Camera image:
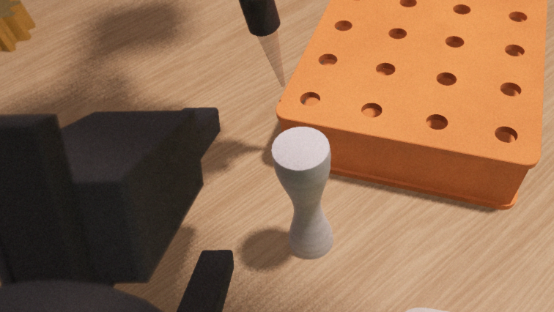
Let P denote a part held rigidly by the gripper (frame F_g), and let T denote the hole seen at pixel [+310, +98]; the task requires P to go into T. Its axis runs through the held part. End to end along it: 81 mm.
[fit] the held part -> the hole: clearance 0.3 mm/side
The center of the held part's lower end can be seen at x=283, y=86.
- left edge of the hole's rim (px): x=299, y=100
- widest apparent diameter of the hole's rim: 20 px
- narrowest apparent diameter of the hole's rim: 14 px
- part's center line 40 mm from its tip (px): x=260, y=13
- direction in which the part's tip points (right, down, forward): [0.18, 0.56, 0.81]
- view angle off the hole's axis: 48 degrees
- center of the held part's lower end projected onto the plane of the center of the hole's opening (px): x=285, y=100

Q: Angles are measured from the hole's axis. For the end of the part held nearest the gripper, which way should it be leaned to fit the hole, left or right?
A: right

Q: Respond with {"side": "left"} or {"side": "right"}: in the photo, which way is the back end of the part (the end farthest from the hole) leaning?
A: {"side": "left"}
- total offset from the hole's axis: 12.7 mm
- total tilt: 8 degrees
